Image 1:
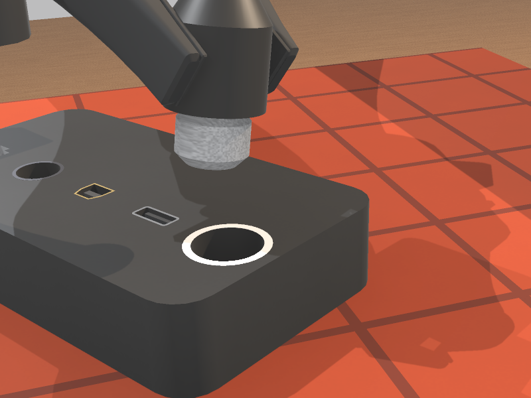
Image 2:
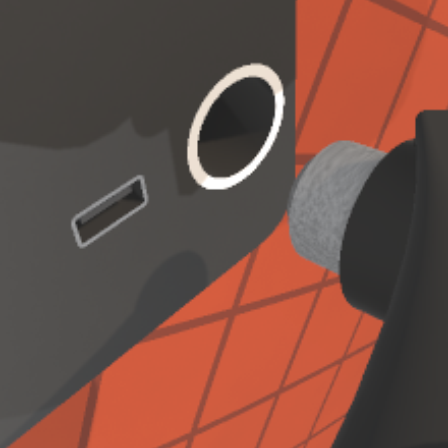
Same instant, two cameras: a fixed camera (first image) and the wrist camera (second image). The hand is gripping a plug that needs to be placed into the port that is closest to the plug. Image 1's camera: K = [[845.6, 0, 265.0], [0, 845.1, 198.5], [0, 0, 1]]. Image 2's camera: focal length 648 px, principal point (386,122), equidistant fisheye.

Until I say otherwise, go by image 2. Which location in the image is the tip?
(316,195)
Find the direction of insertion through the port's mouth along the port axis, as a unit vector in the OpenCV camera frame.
[-0.82, -0.39, 0.42]
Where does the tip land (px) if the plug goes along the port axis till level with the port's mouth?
(218,138)
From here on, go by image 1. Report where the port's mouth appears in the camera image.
(227,243)
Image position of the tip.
(211,162)
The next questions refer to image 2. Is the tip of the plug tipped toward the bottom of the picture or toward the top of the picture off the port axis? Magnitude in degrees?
6 degrees down
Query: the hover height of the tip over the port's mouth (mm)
21.0
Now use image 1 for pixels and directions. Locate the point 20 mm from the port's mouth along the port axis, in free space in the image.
(223,171)
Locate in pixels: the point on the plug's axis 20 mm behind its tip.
(216,82)
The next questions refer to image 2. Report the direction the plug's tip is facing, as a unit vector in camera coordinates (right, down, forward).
[-0.83, -0.25, 0.50]
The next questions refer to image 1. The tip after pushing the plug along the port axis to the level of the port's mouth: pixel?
(215,238)
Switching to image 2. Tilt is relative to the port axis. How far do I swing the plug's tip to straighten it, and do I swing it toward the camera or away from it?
6°, toward the camera
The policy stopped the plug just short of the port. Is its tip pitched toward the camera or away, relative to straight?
Its tip is pitched away from the camera.
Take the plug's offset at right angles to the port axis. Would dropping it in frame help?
No
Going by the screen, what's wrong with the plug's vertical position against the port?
It's low
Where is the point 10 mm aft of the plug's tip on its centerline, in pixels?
(371,217)
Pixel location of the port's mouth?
(238,128)
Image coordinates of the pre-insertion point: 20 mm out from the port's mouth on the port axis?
(330,179)
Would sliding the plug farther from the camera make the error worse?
No
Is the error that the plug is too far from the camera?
No
